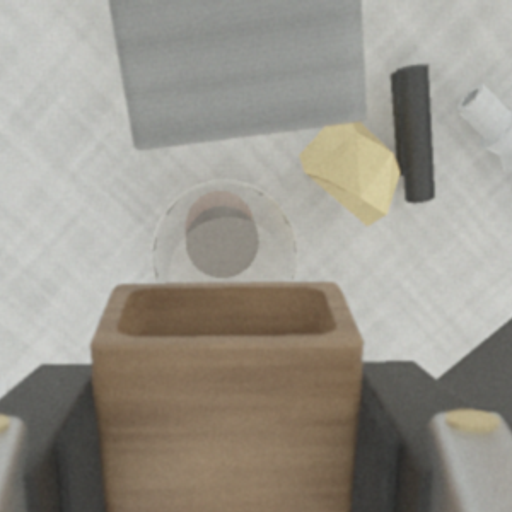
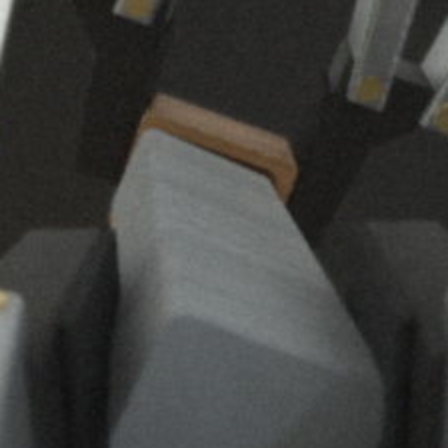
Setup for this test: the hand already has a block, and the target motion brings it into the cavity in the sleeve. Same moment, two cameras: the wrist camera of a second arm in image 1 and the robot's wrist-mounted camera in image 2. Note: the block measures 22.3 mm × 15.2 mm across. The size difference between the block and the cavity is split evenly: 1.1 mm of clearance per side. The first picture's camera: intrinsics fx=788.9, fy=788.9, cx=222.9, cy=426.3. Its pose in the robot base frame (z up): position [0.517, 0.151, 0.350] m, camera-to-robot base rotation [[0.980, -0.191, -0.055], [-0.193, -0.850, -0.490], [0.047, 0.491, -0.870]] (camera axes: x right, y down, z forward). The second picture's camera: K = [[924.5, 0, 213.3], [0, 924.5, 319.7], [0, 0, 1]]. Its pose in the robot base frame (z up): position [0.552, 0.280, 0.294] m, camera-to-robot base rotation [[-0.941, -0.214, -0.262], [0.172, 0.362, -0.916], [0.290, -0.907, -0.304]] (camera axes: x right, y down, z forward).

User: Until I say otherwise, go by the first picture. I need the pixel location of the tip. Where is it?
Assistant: (251, 126)
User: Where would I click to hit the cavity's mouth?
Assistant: (226, 309)
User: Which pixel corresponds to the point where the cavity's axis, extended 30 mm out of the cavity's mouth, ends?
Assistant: (223, 23)
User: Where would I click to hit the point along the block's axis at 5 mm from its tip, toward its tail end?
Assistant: (245, 72)
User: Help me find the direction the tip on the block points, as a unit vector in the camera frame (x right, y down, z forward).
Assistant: [0.13, 0.88, 0.45]
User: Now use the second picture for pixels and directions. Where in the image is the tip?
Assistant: (191, 196)
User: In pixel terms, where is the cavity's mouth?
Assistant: (202, 196)
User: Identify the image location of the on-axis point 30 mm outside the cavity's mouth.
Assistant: (197, 241)
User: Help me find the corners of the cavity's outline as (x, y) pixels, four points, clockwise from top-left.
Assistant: (153, 128), (282, 174), (249, 262), (123, 218)
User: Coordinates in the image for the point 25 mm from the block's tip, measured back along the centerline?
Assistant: (205, 246)
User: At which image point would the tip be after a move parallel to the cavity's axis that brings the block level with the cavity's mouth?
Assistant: (195, 170)
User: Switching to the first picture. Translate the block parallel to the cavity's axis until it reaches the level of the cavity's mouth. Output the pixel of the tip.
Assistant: (250, 321)
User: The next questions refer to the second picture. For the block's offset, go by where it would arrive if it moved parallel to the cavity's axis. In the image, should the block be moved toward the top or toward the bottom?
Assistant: Bottom
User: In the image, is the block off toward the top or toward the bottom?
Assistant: Top
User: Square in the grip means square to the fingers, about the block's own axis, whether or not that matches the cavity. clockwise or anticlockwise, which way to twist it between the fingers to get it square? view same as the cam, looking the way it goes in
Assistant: anticlockwise
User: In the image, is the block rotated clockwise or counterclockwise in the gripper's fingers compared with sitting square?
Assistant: clockwise
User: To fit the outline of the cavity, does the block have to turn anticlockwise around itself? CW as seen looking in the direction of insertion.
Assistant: Yes
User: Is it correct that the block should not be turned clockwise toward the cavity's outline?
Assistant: Yes
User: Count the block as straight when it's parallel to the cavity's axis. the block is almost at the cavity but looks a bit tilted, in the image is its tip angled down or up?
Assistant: its tip is angled up.
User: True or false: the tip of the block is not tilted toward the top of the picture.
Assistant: False
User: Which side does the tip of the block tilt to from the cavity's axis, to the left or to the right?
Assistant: Left
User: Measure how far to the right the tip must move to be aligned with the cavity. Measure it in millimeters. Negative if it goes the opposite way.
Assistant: 1
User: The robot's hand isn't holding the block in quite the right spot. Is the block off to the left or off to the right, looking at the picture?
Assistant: It's off to the left.
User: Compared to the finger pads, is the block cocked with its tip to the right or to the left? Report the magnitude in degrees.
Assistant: Left, 6°
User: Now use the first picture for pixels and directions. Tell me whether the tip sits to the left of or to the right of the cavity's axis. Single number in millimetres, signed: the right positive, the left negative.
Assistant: 3
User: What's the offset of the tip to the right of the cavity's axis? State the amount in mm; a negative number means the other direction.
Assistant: 3
